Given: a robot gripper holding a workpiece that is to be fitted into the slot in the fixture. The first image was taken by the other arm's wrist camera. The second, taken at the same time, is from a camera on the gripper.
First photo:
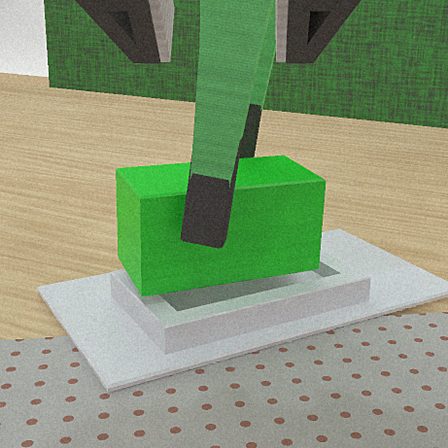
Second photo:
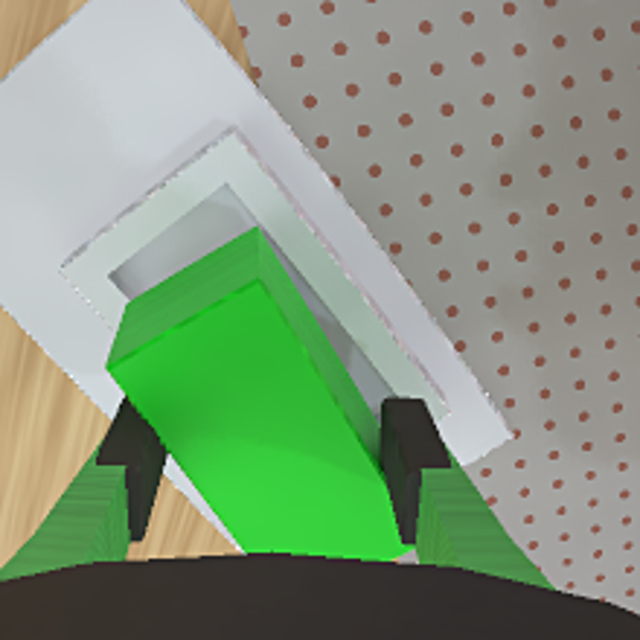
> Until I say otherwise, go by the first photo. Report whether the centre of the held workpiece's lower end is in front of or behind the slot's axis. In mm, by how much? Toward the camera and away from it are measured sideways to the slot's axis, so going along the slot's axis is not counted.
1 mm in front
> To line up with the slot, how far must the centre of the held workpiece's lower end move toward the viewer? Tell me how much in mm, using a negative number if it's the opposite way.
-1
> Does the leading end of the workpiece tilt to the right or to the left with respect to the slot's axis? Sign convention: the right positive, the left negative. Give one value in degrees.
-1
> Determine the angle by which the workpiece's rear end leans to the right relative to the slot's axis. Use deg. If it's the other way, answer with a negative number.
1
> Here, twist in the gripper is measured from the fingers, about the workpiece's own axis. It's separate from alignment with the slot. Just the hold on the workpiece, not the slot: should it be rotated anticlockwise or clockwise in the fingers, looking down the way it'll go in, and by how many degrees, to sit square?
Clockwise, 31°
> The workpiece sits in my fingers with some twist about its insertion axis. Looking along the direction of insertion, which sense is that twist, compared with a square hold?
Counterclockwise
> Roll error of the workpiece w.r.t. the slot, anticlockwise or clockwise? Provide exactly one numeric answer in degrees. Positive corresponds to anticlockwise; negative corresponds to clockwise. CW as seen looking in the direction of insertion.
-7
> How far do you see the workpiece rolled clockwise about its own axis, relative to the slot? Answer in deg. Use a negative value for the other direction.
7
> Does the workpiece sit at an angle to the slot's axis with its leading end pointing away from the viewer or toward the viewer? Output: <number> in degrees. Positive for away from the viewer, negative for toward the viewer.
2
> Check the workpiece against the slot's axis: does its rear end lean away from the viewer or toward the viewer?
Toward
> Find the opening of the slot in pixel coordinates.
(241, 274)
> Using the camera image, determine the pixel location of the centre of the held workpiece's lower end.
(218, 264)
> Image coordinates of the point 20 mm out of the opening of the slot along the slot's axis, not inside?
(242, 213)
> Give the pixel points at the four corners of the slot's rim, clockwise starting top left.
(138, 274), (291, 244), (341, 273), (177, 311)
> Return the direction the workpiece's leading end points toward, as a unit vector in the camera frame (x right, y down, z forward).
[-0.05, 0.94, 0.33]
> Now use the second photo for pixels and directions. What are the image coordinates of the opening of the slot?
(261, 342)
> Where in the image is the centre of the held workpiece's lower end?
(270, 383)
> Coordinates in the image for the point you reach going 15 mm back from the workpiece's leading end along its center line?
(273, 420)
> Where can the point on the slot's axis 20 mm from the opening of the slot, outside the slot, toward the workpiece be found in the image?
(260, 390)
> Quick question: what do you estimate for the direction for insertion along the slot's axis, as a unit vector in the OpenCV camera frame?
[0.01, -0.53, 0.85]
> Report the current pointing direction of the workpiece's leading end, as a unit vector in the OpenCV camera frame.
[-0.02, -0.51, 0.86]
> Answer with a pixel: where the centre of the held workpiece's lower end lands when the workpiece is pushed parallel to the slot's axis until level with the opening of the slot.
(270, 375)
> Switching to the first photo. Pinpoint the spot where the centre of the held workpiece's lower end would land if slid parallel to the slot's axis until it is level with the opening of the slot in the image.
(218, 274)
